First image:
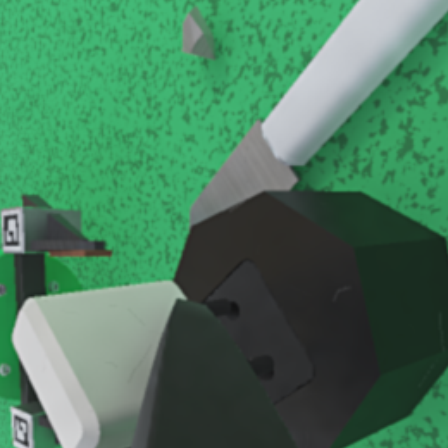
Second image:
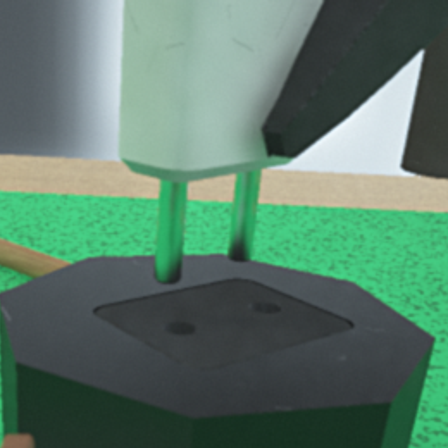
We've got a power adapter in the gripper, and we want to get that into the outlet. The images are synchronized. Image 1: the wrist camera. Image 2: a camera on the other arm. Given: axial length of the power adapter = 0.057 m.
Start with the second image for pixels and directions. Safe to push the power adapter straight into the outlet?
No. Twist the power adapter 10° clockwise, as seen from its tail end. Shift the power adapter 4.0 mm to the right and 4.8 mm toward the viewer. Then slide it straight in.
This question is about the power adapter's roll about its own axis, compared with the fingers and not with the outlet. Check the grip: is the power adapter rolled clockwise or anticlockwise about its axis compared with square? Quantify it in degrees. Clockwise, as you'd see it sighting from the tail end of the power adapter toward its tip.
Clockwise, 10°
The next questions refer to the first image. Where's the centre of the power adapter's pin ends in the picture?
[246, 333]
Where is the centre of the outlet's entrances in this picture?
[248, 340]
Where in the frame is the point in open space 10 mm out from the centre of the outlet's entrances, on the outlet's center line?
[222, 346]
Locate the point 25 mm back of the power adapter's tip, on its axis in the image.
[171, 351]
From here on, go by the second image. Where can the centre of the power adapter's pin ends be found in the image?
[205, 269]
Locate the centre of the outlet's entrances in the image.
[224, 317]
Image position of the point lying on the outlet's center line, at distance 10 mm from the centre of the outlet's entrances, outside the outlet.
[230, 258]
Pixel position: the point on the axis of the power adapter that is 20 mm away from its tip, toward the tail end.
[216, 145]
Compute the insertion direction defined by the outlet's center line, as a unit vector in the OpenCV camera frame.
[-0.06, 0.88, 0.47]
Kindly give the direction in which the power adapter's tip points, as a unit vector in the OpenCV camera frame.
[-0.06, 0.88, 0.47]
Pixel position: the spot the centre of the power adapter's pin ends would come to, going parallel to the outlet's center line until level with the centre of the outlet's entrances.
[201, 305]
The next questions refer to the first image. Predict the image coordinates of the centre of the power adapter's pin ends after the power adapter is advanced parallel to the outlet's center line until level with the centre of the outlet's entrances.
[263, 330]
